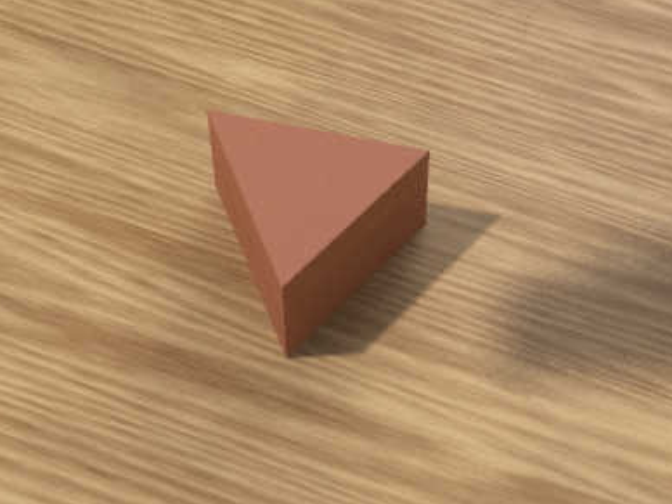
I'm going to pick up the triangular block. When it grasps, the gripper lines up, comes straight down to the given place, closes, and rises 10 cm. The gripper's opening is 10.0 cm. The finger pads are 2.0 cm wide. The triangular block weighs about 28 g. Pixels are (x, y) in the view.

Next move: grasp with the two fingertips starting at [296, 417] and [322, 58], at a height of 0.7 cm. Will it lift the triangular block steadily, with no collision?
Yes
